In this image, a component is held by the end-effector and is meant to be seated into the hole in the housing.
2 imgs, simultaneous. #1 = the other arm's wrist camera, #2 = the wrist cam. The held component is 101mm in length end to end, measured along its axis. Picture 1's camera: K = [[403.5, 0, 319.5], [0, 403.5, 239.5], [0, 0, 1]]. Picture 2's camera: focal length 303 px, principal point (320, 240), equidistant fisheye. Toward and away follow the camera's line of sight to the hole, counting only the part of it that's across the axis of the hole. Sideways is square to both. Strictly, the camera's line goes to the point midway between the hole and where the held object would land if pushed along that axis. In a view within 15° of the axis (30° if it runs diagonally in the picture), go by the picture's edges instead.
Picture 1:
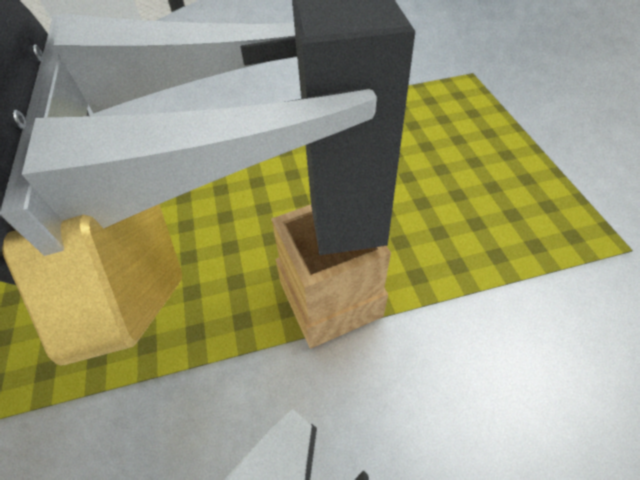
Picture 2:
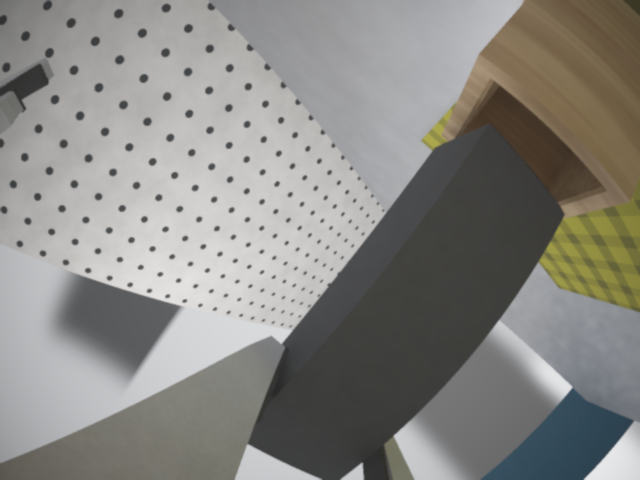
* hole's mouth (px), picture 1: (328, 235)
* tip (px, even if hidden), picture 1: (347, 226)
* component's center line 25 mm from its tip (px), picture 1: (347, 190)
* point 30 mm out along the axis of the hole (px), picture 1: (328, 194)
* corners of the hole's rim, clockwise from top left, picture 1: (284, 222), (344, 200), (375, 248), (310, 273)
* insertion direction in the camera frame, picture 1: [0.03, 0.59, 0.80]
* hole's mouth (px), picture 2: (521, 158)
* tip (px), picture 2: (498, 173)
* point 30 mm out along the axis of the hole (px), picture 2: (458, 243)
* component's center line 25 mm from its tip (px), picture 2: (452, 241)
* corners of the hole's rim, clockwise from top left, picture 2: (492, 82), (602, 188), (535, 211), (457, 139)
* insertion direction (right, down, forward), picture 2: [0.65, -0.75, -0.07]
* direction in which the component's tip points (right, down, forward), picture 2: [0.61, -0.79, -0.07]
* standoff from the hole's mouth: 3 mm
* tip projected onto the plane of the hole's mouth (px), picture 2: (503, 165)
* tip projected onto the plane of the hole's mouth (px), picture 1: (347, 230)
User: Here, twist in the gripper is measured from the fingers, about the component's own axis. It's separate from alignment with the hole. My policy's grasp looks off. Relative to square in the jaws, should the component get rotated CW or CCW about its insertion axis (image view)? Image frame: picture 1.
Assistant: CCW
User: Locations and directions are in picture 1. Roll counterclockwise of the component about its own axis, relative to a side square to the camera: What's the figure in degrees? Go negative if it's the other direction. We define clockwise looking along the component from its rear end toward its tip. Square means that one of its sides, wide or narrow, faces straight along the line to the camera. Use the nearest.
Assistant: 11
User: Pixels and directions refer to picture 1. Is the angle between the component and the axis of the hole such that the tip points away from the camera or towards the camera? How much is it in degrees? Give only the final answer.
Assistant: 3 deg towards
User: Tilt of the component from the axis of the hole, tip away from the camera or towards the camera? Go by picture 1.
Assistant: towards
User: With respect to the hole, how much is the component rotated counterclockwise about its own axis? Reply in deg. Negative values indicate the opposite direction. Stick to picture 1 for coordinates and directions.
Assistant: -16
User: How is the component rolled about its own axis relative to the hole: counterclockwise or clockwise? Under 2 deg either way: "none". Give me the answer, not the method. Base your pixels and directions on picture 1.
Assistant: clockwise
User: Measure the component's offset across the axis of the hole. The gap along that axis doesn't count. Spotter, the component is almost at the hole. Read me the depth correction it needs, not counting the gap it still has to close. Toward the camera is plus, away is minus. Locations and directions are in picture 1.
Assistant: +3 mm
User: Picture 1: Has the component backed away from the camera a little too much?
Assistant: Yes
